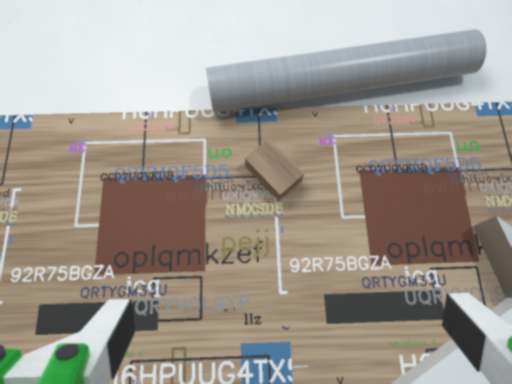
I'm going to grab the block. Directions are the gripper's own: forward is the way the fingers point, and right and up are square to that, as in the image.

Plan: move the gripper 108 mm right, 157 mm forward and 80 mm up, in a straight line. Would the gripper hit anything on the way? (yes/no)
no

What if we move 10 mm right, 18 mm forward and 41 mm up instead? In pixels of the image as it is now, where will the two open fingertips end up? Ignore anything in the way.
[174, 148] and [467, 145]

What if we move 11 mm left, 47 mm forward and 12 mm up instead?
[136, 215] and [359, 212]
